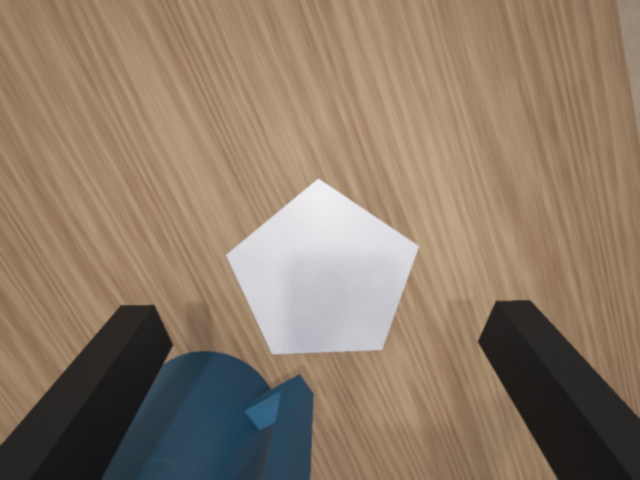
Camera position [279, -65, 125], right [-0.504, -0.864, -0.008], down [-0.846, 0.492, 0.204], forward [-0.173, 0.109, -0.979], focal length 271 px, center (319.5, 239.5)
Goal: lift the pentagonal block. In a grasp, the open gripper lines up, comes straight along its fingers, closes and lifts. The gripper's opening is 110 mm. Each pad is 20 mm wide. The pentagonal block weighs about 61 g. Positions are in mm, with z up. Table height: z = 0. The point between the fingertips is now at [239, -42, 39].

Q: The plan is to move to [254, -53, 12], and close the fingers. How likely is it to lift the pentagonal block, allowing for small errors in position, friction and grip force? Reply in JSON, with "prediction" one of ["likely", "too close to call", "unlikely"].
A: {"prediction": "too close to call"}

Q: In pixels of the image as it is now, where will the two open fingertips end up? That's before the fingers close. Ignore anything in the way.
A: [202, 251] and [456, 247]
